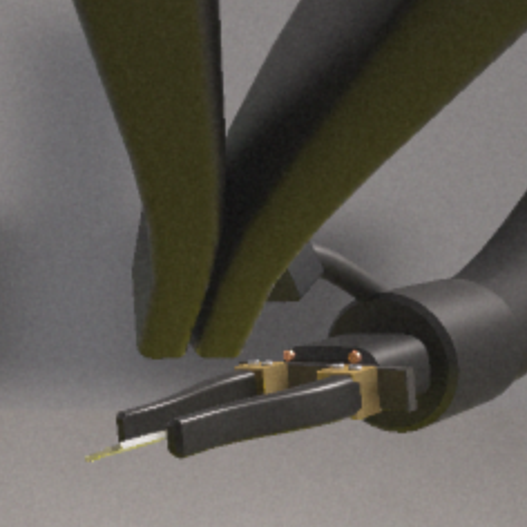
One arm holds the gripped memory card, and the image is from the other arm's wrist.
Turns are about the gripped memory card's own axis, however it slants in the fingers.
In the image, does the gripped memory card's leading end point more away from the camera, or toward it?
Toward

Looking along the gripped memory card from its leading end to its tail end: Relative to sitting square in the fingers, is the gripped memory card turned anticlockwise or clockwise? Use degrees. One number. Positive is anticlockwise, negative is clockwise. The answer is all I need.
20
